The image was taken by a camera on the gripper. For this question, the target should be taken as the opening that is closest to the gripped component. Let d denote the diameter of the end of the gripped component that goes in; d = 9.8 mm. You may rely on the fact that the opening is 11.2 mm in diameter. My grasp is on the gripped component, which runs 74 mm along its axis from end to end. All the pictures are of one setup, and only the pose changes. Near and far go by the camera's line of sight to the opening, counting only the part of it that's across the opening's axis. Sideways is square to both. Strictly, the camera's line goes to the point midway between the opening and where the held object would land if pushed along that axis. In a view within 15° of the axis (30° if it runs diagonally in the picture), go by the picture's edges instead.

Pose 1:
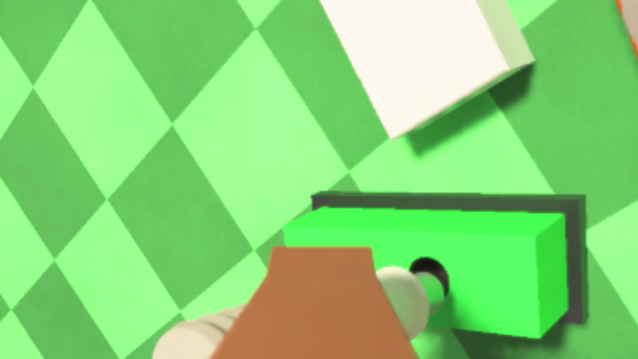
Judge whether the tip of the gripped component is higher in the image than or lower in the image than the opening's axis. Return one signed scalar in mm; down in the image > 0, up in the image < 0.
+2.2

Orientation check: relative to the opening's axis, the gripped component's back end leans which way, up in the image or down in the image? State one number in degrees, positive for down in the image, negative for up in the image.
-8

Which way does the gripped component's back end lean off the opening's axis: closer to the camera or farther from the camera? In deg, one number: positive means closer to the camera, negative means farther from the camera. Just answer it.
+5

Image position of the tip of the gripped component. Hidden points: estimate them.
(425, 293)

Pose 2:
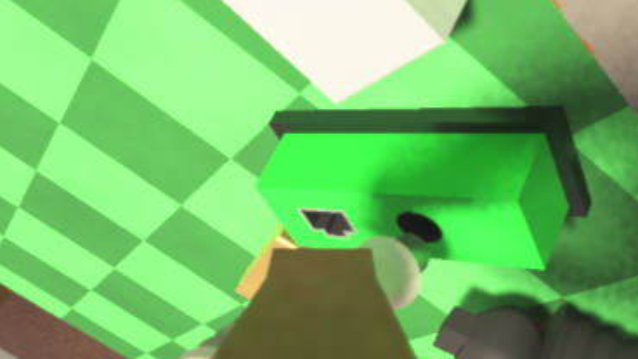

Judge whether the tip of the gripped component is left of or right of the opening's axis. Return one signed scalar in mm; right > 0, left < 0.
+0.6

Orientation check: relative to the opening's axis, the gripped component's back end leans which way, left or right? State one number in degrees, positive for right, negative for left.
-14

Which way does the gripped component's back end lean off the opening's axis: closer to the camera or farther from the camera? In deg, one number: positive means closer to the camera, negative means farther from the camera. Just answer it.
+32

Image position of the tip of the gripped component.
(410, 253)

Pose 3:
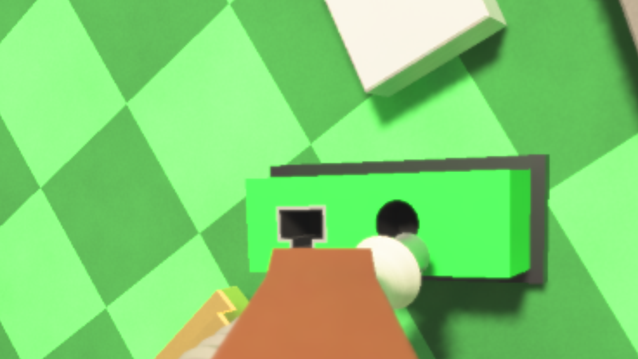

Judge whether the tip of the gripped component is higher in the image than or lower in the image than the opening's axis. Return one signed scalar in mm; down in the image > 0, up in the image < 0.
+7.2

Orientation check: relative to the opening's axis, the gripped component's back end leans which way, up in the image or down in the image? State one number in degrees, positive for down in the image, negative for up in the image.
+13

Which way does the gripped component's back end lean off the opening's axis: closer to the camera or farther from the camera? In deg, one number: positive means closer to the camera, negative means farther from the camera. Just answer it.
-6

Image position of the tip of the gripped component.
(410, 253)
